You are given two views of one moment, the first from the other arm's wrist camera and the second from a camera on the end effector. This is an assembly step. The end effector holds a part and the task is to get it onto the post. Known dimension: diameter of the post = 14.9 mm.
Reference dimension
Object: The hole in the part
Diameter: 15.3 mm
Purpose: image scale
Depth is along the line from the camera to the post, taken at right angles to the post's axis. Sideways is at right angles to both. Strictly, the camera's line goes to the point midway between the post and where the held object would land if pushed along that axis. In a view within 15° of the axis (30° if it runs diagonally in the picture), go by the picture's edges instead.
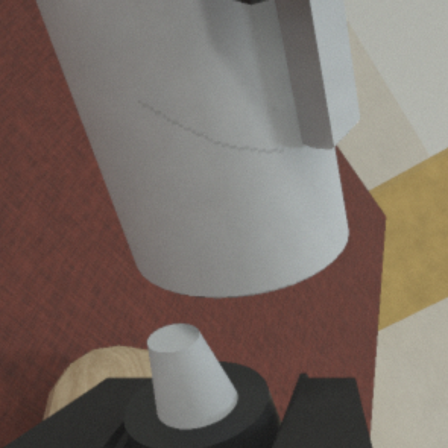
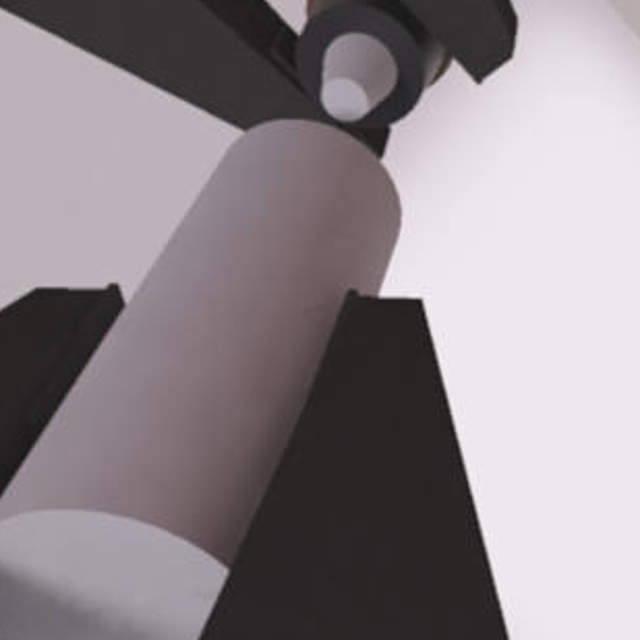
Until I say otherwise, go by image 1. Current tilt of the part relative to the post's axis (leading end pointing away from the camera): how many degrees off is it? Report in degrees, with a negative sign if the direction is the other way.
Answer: 0
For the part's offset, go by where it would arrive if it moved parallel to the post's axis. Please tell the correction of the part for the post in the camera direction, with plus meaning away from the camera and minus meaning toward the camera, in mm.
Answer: -1 mm
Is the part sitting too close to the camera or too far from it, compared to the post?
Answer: Too far
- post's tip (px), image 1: (173, 337)
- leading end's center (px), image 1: (245, 244)
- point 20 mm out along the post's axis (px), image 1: (88, 108)
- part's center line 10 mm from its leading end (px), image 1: (214, 128)
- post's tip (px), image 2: (344, 99)
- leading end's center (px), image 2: (311, 203)
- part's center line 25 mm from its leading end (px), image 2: (236, 358)
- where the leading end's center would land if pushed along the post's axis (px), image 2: (327, 169)
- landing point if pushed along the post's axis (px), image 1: (263, 311)
